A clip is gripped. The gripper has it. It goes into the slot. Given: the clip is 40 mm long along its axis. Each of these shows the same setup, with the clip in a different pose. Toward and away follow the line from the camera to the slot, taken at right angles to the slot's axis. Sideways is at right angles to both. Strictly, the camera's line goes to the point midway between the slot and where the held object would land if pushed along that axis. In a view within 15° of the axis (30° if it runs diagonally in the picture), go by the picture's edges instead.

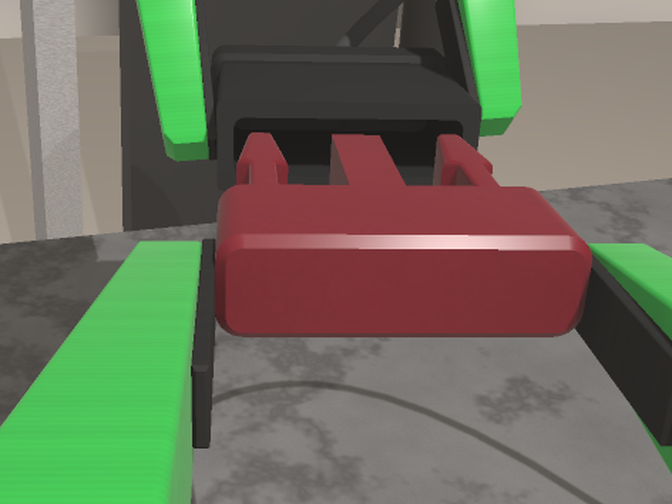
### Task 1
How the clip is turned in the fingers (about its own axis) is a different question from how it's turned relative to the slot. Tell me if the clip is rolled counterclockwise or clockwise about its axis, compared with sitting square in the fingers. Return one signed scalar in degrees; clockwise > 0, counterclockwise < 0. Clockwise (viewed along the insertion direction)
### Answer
0

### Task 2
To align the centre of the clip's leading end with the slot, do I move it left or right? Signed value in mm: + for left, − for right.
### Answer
0.0

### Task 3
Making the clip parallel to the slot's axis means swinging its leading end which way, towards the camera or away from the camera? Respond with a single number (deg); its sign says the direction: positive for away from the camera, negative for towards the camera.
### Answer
0
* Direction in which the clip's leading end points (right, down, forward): [-0.04, -0.39, 0.92]

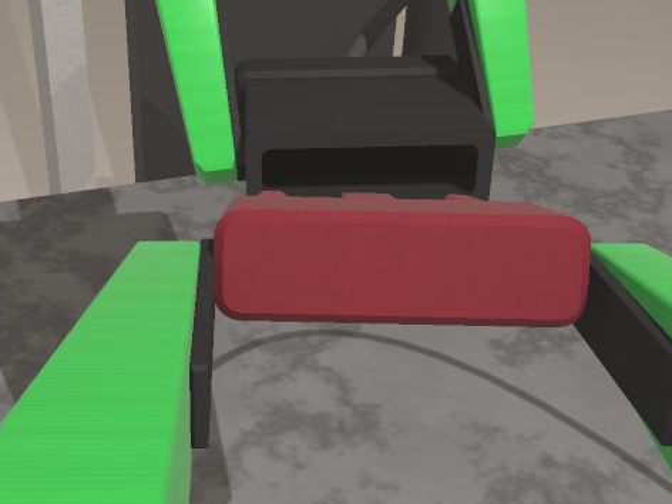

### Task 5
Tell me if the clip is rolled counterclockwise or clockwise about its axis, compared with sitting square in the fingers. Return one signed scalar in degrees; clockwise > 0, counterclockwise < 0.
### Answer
+1

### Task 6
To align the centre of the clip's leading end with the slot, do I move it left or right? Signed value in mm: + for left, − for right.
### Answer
-2.9

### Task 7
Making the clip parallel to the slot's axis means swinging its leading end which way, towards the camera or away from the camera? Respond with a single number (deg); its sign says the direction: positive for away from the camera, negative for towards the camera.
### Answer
-20
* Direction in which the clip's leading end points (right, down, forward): [0.01, -0.14, 0.99]

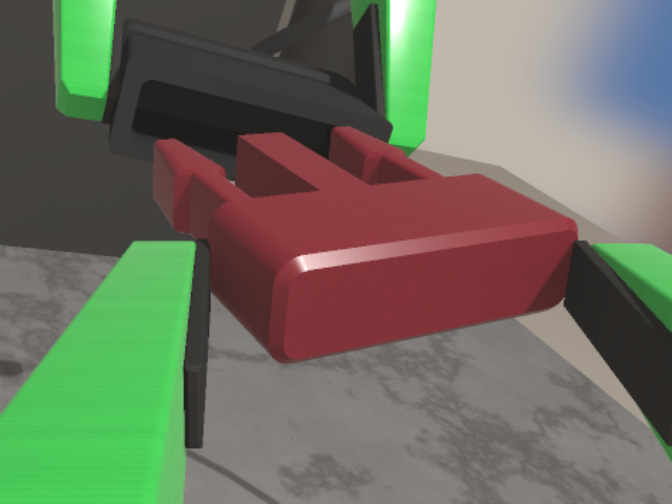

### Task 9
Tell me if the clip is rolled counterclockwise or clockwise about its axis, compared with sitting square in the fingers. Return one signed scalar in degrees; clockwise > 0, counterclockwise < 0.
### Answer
+3

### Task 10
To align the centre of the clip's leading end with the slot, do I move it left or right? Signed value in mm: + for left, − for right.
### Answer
-1.4

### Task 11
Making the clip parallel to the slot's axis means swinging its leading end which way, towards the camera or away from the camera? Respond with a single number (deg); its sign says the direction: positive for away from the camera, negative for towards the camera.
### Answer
+14
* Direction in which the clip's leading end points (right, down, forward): [-0.46, -0.38, 0.80]

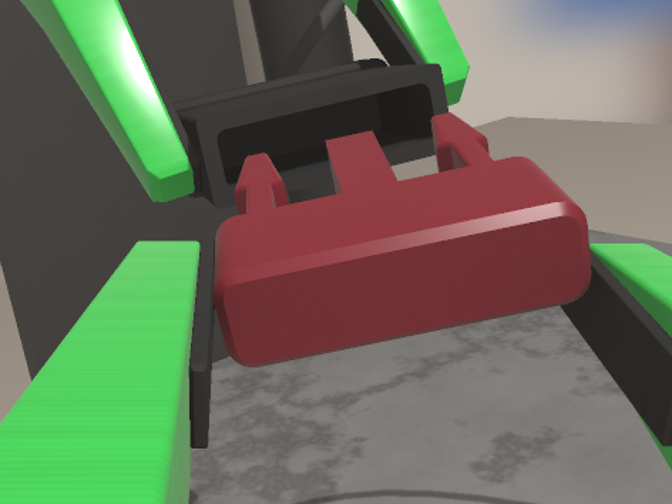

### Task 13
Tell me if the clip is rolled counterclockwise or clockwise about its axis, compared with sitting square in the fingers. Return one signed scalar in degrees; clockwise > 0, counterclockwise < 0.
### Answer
-13

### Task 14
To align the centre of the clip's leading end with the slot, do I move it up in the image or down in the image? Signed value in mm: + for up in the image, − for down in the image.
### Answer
+2.9

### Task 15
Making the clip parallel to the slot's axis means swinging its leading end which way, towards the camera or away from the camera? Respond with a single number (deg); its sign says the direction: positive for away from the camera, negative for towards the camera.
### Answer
-7
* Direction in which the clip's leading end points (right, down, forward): [-0.04, -0.39, 0.92]

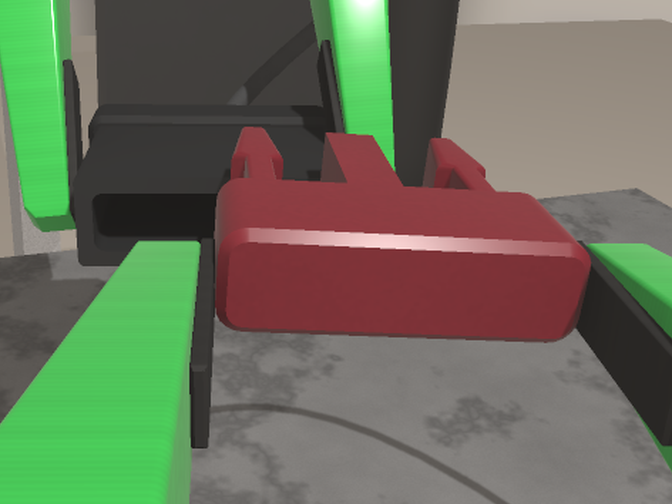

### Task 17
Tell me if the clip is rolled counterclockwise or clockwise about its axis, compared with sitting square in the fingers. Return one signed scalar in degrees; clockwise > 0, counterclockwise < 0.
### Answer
+3

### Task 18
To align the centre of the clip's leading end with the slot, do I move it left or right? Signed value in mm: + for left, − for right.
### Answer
+19.6

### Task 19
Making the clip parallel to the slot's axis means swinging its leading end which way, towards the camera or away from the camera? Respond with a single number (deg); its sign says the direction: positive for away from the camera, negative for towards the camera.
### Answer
0
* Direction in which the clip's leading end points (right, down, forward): [-0.07, -0.39, 0.92]

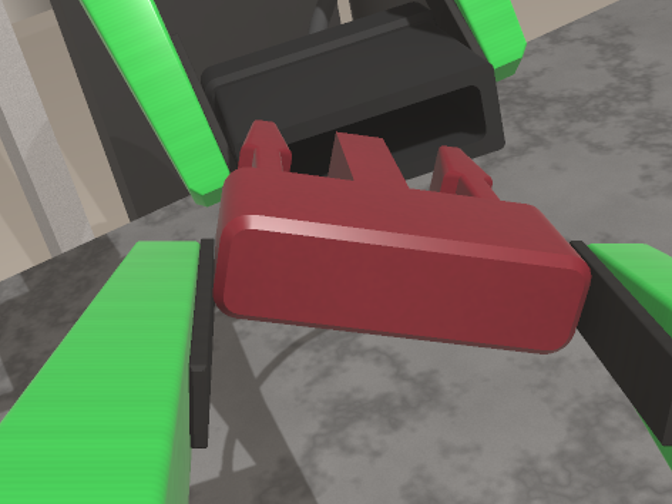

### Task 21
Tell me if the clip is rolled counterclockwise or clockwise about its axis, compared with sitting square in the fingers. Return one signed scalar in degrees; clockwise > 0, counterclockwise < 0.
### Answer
+7

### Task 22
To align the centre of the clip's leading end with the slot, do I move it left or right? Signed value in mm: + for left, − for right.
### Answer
-3.7

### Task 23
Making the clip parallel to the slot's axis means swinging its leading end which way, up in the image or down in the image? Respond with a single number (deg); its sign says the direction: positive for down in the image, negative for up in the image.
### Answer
-4
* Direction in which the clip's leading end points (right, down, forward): [-0.04, -0.39, 0.92]

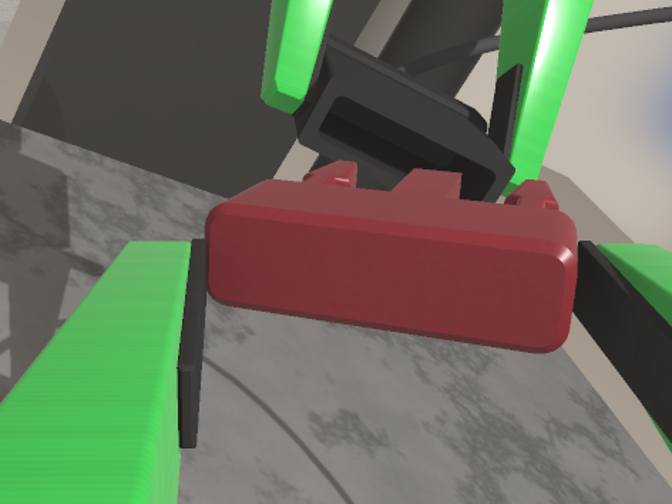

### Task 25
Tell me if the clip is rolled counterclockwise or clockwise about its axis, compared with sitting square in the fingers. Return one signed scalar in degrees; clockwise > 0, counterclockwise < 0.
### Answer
+2

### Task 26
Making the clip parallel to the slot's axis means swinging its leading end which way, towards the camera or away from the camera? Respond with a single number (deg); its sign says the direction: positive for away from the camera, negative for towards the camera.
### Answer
-18
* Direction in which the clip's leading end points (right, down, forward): [0.31, -0.23, 0.92]

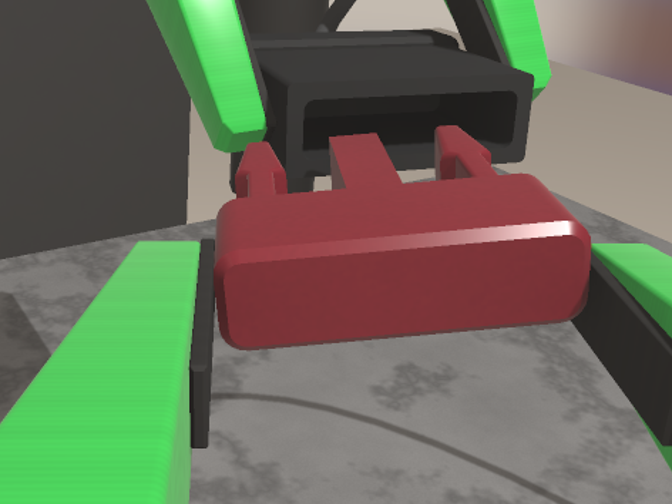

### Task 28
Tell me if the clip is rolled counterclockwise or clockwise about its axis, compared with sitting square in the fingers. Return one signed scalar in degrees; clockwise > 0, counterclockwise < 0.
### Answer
-6

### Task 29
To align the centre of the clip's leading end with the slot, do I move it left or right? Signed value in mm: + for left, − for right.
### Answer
-10.2

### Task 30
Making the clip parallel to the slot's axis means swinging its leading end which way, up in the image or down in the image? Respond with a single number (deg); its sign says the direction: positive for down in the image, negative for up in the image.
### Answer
+1
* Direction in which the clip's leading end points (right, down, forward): [-0.04, -0.39, 0.92]
